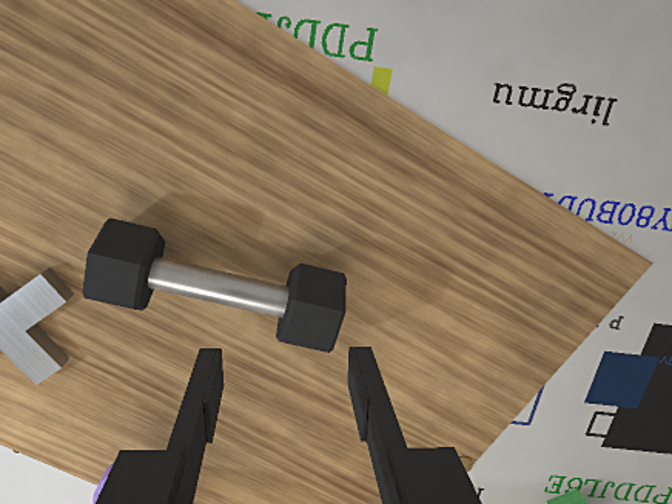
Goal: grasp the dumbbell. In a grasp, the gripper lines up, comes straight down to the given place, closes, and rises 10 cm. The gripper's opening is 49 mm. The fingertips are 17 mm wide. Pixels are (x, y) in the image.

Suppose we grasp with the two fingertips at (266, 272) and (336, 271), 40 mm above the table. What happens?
A finger catches its edge, and pushes it aside.
